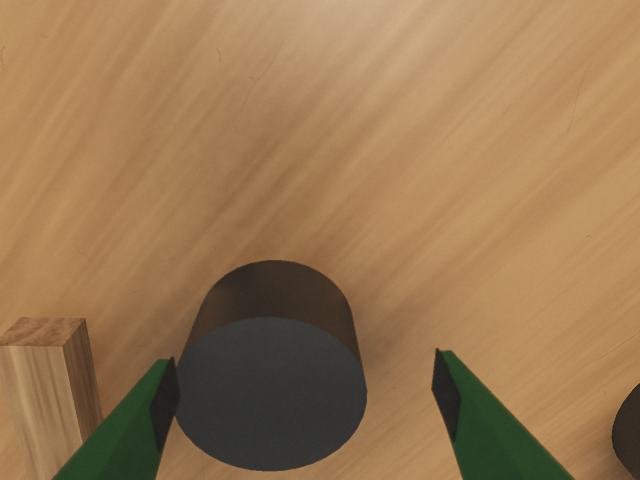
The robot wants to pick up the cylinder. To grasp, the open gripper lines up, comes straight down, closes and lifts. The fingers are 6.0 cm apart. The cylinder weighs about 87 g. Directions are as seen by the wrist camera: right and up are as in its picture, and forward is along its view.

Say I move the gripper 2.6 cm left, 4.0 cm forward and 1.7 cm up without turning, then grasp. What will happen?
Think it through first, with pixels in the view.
Open fingertips: (136, 286) and (321, 281)
Their height above the table: 1.1 cm
Way in: a finger hits the cylinder at (328, 331).
Answer: A finger hits the cylinder on the way in.

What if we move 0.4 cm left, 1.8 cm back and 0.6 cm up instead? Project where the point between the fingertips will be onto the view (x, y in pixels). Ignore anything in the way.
(283, 371)

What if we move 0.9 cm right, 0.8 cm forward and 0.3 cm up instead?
(342, 352)
